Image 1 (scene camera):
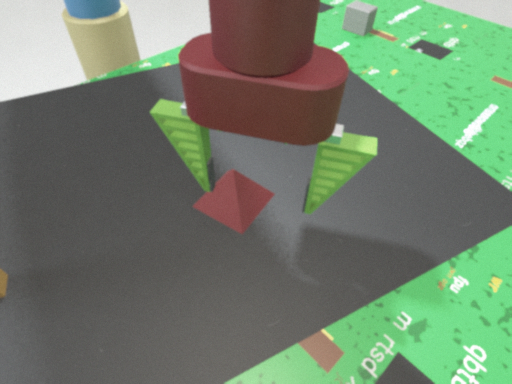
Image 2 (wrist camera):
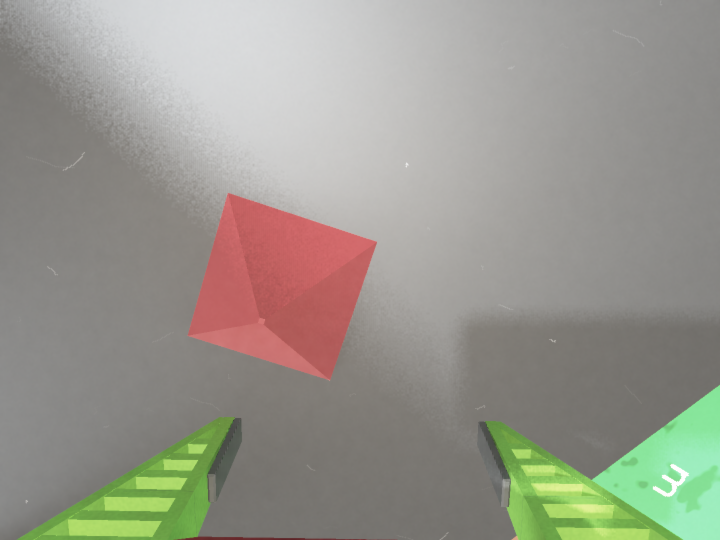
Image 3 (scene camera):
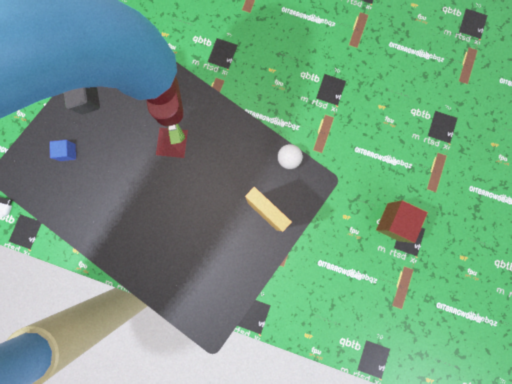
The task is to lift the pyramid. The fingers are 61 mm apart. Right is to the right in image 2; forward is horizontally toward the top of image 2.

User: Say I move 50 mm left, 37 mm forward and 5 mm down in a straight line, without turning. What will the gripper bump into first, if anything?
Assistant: Nothing
